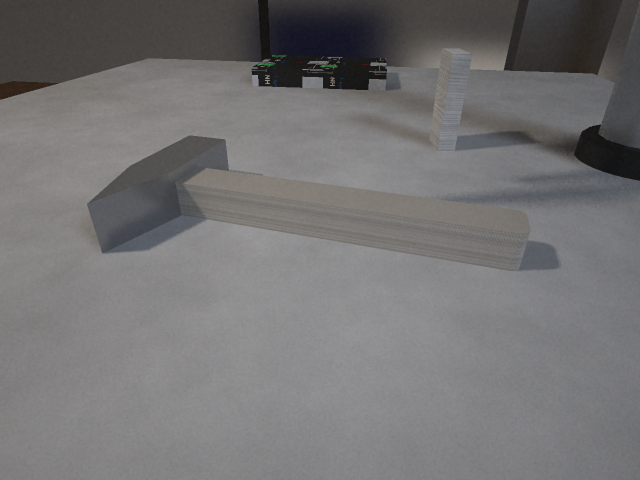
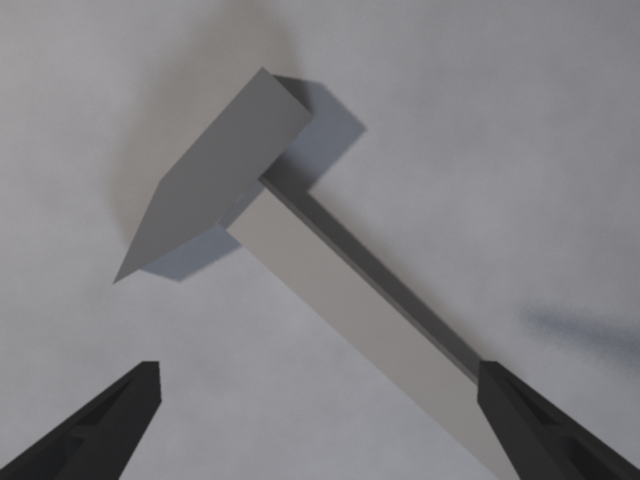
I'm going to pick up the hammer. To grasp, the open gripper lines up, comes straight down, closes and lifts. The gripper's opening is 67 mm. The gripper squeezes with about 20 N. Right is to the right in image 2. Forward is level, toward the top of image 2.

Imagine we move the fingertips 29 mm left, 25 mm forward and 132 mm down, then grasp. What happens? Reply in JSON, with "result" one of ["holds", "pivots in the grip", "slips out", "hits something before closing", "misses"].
{"result": "hits something before closing"}
